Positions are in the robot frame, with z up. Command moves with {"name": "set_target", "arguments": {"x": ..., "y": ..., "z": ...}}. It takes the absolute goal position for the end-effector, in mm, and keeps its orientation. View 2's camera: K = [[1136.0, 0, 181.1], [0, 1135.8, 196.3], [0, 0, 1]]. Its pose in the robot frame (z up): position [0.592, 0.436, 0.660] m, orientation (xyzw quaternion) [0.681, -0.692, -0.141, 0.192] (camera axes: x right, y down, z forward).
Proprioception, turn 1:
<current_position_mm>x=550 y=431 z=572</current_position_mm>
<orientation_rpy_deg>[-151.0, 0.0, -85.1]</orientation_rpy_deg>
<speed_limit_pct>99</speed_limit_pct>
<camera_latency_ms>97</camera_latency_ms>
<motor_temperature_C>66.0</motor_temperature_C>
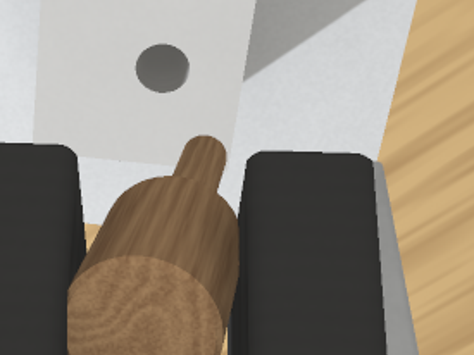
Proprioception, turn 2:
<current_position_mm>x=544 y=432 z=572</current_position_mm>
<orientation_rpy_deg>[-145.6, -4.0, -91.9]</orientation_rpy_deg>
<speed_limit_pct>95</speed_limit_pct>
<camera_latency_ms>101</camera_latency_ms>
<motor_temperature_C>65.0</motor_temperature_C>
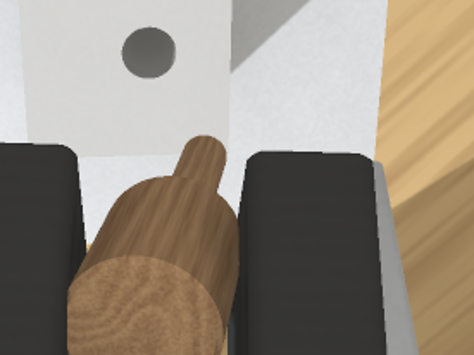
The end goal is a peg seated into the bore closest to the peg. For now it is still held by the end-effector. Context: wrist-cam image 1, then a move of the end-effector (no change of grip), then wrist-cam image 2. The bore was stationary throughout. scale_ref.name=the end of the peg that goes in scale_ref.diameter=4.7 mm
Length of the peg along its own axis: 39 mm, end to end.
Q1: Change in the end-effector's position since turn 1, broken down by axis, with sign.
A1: x=-6 y=1 z=0
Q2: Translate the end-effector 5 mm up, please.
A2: {"name": "set_target", "arguments": {"x": 544, "y": 432, "z": 577}}
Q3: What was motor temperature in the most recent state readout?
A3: 65.0 C
